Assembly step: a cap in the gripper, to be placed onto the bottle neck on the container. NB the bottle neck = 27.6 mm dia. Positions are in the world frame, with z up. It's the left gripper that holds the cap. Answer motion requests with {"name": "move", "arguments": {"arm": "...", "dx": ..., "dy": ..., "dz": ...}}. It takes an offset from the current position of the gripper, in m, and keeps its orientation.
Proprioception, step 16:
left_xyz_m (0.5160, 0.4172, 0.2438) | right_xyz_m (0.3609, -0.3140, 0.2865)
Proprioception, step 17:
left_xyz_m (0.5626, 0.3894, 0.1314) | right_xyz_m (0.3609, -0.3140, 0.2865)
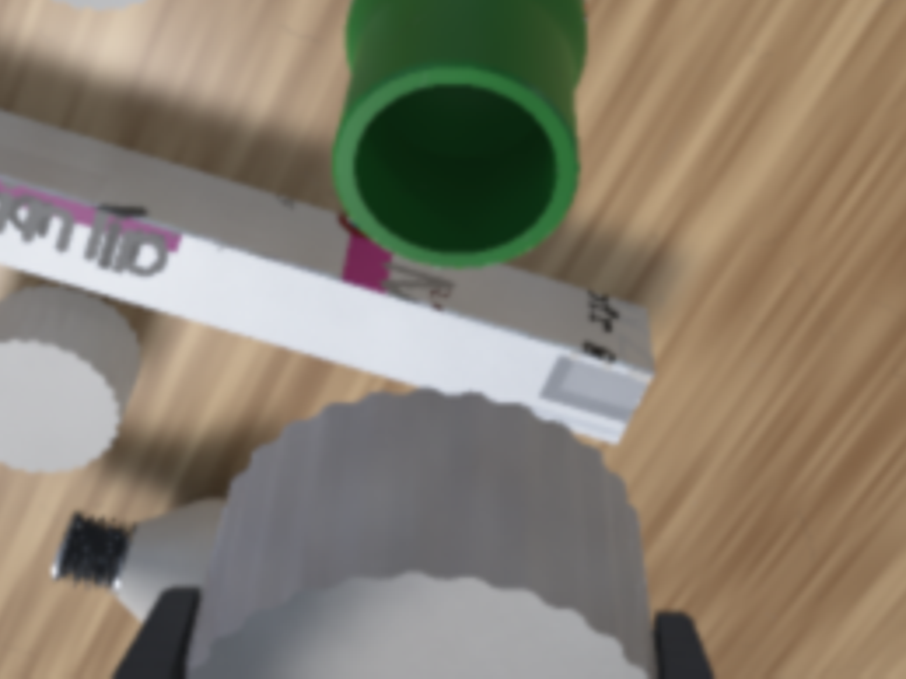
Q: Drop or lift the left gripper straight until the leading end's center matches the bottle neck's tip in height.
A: {"name": "move", "arguments": {"arm": "left", "dx": 0.0000, "dy": 0.0000, "dz": -0.0398}}
